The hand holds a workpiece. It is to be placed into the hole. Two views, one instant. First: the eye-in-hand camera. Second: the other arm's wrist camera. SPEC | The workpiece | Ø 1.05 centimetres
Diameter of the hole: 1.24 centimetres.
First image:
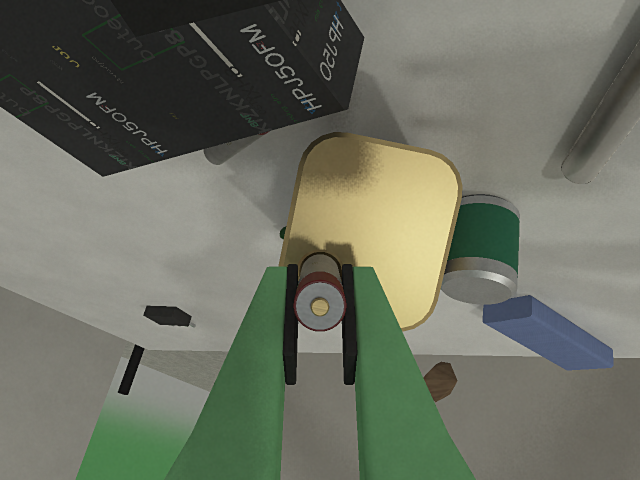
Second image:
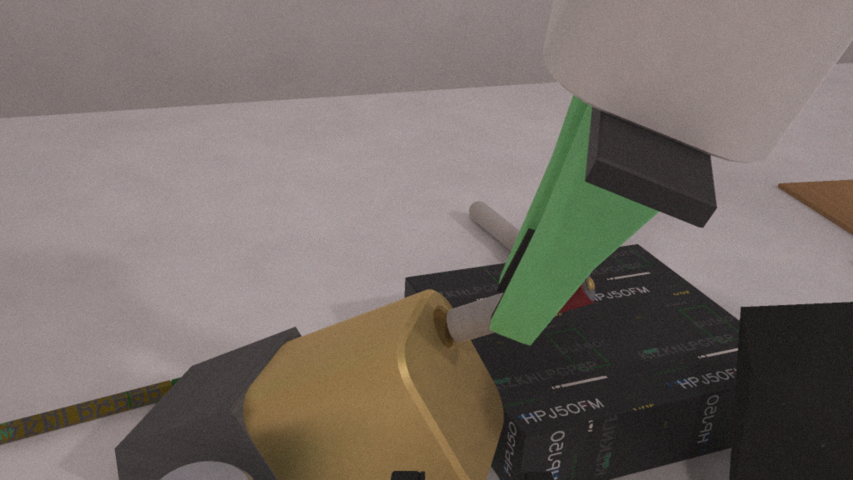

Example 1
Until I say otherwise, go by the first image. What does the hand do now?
Tilt the workpiece's rear end 3 degrees left, pivoting on its tip. Shift the workpiece 0.7 mm down in the image. Then push it straight in.
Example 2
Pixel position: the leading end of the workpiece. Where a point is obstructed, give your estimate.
(320, 272)
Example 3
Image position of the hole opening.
(320, 273)
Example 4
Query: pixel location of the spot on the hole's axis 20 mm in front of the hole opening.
(316, 286)
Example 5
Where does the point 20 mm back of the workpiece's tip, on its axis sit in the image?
(320, 285)
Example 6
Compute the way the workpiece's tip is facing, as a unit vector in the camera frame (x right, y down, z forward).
[0.00, -0.09, 1.00]
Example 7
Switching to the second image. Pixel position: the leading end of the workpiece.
(454, 326)
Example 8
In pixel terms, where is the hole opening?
(445, 327)
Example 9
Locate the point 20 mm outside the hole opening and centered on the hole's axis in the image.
(503, 307)
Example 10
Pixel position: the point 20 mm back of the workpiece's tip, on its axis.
(512, 308)
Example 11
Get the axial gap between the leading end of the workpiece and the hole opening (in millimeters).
2.8 mm
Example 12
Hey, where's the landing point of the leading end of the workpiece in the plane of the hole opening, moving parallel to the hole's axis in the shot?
(446, 329)
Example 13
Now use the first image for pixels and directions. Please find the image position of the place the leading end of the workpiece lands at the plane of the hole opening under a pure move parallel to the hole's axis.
(320, 271)
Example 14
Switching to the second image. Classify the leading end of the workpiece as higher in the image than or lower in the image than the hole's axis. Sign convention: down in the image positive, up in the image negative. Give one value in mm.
0.6
